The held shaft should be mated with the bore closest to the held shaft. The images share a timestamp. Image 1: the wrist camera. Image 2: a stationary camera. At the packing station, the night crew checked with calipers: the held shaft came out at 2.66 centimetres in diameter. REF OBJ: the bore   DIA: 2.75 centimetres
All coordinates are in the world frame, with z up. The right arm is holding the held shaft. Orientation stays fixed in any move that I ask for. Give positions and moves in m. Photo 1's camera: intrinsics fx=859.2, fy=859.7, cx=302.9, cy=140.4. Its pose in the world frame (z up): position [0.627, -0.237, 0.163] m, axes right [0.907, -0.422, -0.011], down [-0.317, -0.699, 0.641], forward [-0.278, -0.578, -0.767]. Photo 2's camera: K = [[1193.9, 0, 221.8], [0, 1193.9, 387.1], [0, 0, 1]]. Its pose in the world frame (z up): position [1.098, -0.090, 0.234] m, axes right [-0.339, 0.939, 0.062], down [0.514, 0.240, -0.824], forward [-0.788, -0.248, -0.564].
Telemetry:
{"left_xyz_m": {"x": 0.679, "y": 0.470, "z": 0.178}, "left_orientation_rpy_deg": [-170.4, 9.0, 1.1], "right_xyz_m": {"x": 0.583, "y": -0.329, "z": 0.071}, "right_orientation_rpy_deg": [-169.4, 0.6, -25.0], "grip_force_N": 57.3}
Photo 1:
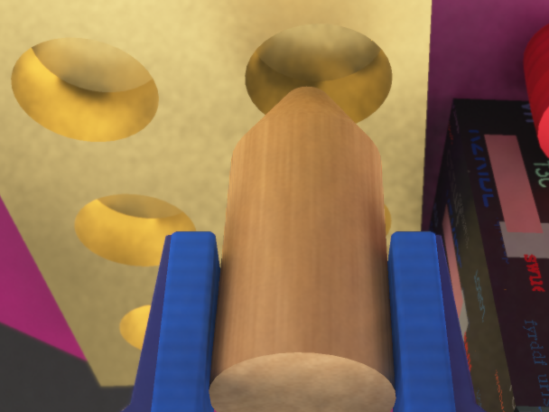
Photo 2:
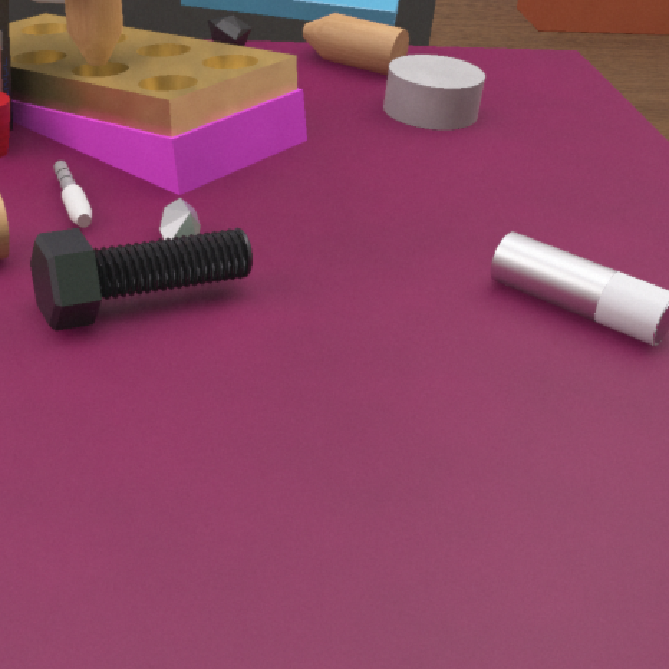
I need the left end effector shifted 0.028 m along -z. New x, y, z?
{"x": 0.679, "y": 0.470, "z": 0.150}
